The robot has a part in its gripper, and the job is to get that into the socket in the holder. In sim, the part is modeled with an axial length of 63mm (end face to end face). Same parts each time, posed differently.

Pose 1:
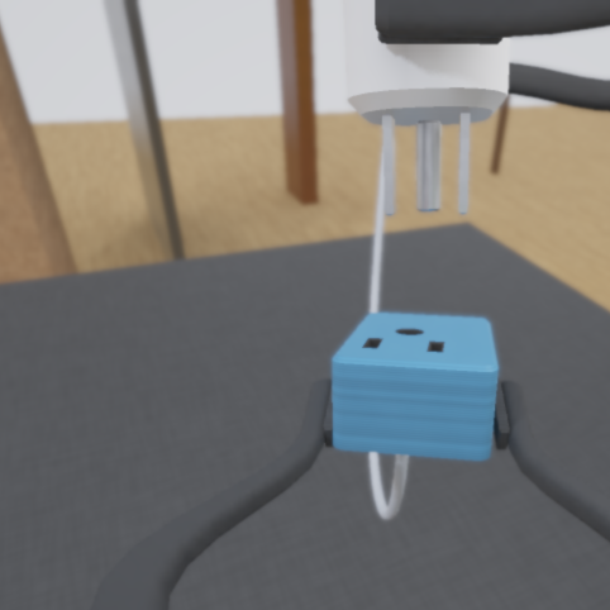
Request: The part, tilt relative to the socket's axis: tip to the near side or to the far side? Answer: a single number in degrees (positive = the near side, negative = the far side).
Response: -1
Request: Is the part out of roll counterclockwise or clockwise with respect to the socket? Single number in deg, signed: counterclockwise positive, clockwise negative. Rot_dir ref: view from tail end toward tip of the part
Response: 2
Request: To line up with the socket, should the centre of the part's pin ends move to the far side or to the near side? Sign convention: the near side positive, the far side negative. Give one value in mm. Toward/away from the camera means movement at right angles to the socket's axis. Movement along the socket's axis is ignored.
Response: -4.8
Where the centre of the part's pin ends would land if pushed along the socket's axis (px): [421, 344]
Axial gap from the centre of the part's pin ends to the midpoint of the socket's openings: 25.4 mm

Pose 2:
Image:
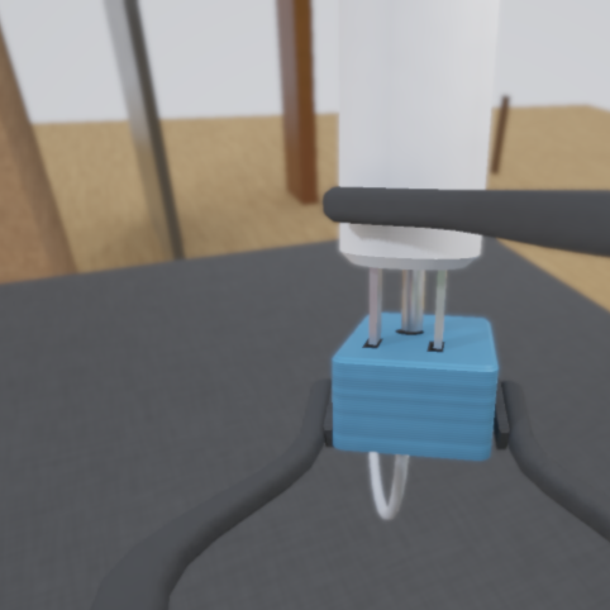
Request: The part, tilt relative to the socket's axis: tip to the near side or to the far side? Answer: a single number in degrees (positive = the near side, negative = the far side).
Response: 0
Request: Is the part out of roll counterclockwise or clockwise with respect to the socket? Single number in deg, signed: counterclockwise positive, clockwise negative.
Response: 0
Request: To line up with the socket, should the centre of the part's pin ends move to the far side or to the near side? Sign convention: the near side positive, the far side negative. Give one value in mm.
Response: -0.1
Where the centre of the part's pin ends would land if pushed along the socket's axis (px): [409, 338]
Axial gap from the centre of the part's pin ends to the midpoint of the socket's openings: 0.2 mm

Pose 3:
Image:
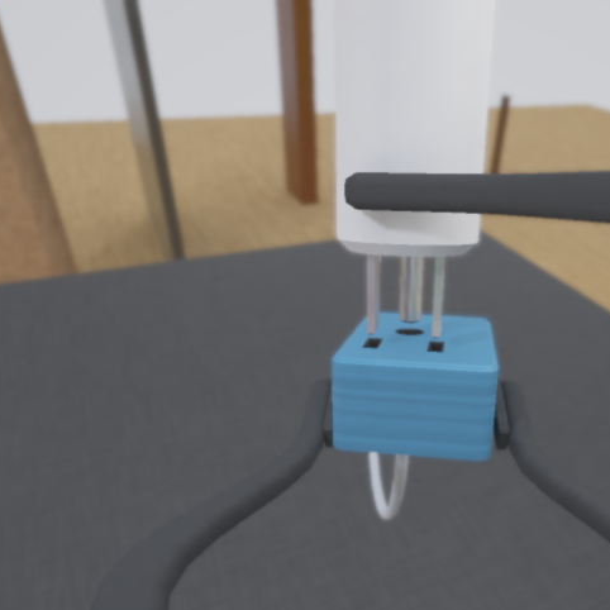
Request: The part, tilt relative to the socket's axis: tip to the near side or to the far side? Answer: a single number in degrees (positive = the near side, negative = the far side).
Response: 0
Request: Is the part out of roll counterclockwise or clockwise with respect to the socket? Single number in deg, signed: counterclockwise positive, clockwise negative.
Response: 0
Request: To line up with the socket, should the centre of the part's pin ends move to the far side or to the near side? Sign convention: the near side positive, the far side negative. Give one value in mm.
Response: 0.0
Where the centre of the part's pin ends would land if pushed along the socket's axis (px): [406, 338]
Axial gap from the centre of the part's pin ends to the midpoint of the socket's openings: 2.4 mm

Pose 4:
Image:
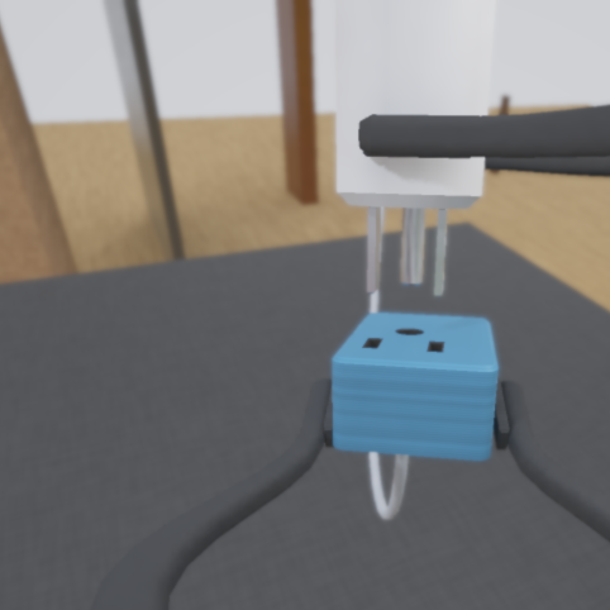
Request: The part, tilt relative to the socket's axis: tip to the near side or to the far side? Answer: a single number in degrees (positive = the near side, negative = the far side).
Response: 0
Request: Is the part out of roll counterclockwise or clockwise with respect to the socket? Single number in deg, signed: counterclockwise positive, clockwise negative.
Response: 0
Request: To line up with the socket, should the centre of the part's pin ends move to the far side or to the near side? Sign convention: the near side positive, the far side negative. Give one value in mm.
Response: 0.0
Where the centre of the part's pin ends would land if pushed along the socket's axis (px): [406, 338]
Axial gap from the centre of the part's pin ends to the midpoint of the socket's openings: 10.4 mm

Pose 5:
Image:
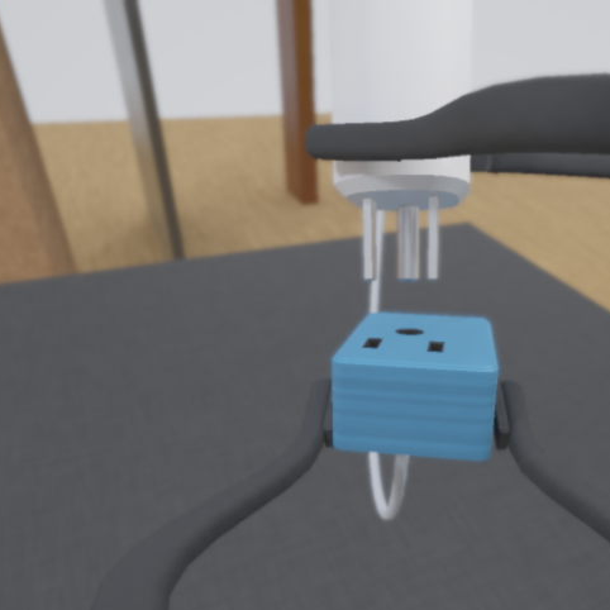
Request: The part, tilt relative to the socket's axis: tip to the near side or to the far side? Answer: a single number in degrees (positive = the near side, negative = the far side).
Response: 9
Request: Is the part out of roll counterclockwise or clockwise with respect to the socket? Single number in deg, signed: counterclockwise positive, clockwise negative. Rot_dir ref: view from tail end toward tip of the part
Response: -1
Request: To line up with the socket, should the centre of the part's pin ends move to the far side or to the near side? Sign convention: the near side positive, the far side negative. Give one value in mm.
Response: 5.1
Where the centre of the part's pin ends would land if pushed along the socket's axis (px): [403, 332]
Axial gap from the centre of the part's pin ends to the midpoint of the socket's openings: 11.2 mm

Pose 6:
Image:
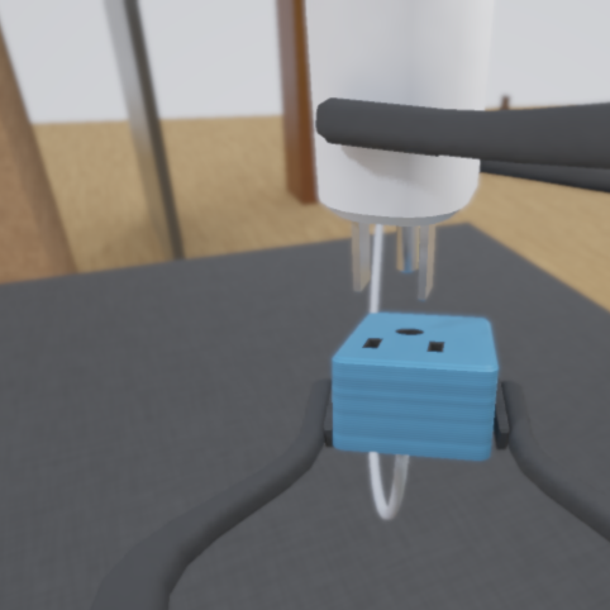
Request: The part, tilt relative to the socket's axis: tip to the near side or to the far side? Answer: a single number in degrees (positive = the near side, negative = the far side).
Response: -15
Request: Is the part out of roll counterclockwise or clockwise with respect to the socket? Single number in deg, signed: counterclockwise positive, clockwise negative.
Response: -8
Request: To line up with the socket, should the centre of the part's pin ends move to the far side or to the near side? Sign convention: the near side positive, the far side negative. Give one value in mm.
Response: 0.1
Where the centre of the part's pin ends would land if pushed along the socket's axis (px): [398, 337]
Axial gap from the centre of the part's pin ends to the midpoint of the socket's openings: 12.0 mm

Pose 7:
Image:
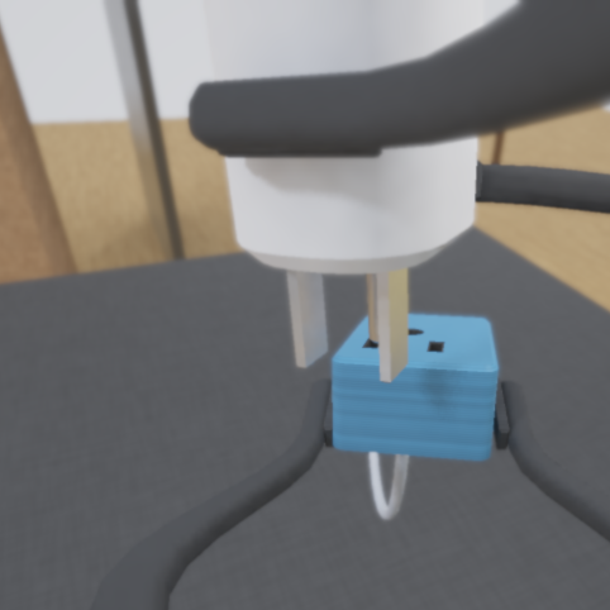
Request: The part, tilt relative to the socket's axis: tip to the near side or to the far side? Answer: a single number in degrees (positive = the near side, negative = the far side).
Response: -7
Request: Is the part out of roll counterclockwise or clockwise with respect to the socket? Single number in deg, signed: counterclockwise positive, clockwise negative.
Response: -15
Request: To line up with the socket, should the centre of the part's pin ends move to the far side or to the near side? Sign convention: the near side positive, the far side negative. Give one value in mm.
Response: -33.4
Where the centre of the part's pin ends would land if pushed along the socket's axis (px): [367, 393]
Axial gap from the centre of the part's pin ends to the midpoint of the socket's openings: 6.3 mm

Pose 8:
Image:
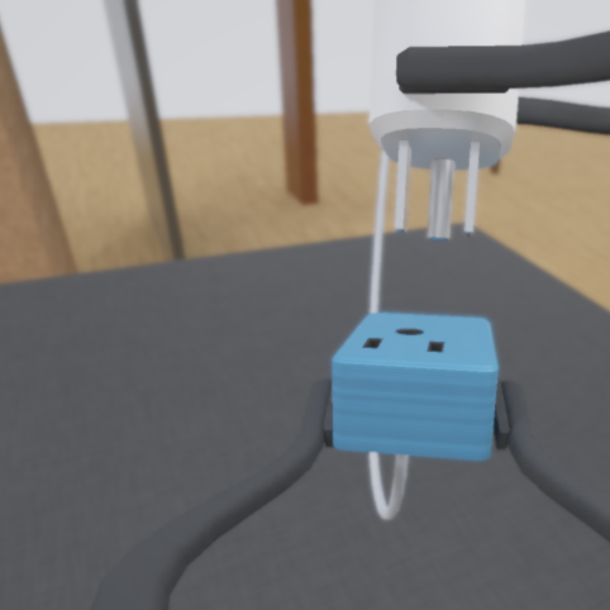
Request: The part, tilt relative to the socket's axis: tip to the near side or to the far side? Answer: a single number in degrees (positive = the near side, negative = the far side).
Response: 11
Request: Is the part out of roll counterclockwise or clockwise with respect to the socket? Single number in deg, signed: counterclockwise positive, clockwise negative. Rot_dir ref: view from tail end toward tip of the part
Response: -1
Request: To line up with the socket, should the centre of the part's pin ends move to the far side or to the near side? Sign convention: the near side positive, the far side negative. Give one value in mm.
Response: -0.2
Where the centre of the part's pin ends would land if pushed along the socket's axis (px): [431, 339]
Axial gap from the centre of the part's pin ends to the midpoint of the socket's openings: 20.6 mm
